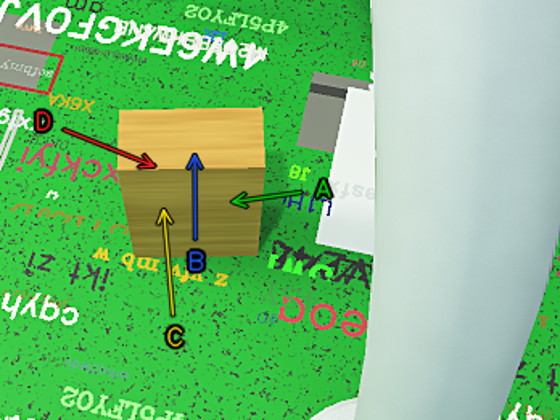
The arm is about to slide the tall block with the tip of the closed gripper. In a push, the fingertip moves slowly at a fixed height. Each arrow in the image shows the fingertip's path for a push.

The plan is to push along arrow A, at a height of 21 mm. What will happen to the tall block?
It slides along with almost no turn.
